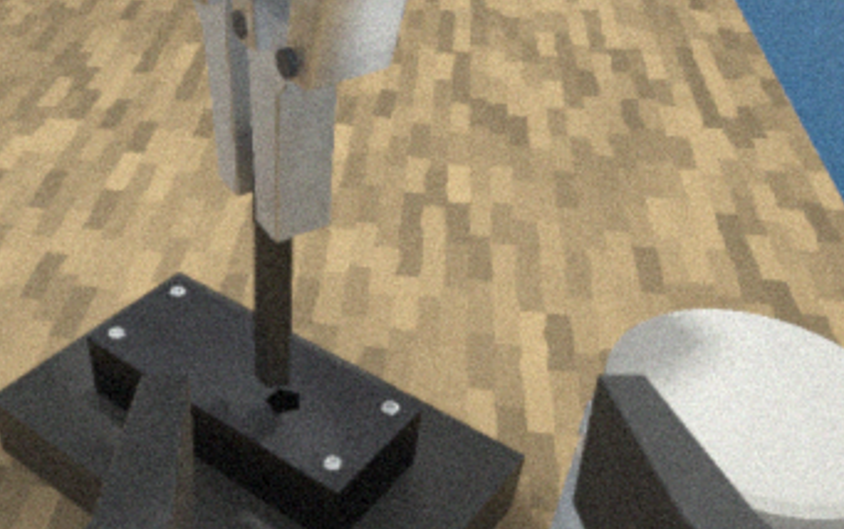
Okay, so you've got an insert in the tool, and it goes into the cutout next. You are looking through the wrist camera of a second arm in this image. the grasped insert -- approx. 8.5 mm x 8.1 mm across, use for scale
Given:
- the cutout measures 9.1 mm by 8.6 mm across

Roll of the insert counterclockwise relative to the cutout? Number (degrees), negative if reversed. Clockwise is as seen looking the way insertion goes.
0

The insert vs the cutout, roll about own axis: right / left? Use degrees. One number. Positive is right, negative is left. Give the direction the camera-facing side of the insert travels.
0

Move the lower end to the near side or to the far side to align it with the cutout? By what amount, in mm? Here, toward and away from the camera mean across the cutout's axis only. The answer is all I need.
3 mm to the far side

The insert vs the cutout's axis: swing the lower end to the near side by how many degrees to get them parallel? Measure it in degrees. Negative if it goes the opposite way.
0

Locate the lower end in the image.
(274, 377)

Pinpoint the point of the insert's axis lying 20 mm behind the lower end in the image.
(274, 310)

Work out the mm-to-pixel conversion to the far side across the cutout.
2.9

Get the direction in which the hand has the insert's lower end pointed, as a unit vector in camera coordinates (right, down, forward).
[0.00, 0.76, 0.66]

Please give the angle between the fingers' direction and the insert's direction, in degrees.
3

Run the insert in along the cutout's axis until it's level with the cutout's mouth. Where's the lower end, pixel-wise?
(273, 409)
